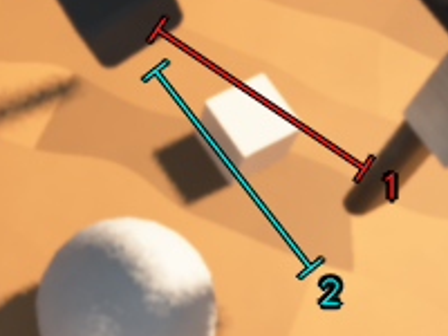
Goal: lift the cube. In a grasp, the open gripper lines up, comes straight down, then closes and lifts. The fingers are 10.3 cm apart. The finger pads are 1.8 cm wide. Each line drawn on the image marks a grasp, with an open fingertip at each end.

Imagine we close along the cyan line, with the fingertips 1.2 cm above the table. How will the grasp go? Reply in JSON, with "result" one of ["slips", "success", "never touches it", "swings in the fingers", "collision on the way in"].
{"result": "success"}
